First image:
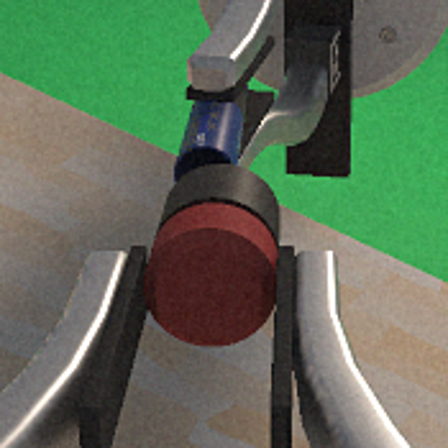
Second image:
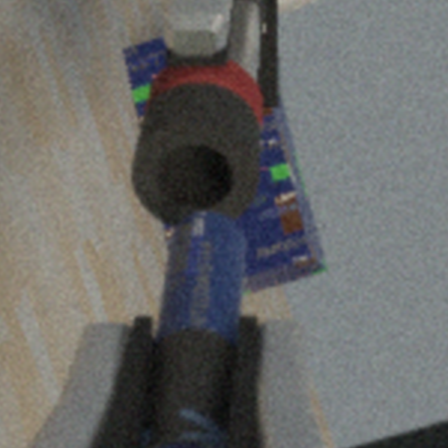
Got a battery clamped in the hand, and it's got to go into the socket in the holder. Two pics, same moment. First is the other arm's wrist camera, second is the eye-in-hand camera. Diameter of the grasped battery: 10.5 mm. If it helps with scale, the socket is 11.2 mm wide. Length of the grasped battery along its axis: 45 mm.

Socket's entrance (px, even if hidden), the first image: (222, 217)
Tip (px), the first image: (204, 175)
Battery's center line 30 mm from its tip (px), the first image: (218, 112)
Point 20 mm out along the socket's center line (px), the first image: (230, 167)
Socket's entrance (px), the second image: (195, 177)
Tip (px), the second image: (208, 242)
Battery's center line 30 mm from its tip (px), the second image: (192, 388)
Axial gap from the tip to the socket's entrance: 11.1 mm
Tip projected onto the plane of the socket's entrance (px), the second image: (213, 199)
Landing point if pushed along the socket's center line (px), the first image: (198, 203)
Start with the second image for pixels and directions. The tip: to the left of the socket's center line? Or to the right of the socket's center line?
Right
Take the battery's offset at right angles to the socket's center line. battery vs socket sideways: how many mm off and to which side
3.0 mm, right
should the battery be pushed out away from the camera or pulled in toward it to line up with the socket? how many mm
pulled in toward the camera, 3.3 mm
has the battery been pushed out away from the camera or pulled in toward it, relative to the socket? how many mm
pushed out away from the camera, 3.3 mm
